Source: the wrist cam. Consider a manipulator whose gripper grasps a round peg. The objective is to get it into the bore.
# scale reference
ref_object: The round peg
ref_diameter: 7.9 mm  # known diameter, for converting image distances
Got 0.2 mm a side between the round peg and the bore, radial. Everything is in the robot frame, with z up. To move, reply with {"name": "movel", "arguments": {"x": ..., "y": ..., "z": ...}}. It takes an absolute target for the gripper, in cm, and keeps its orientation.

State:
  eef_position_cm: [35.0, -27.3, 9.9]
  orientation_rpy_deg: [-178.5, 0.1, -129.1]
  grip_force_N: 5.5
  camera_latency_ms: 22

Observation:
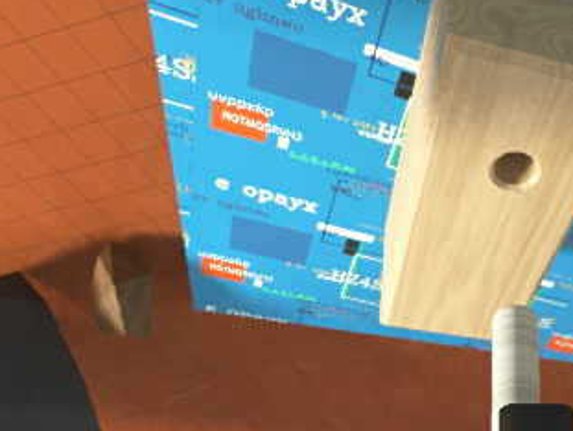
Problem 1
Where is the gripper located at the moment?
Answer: [35.0, -27.3, 9.9]
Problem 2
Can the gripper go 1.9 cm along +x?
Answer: {"name": "movel", "arguments": {"x": 36.9, "y": -27.3, "z": 9.9}}
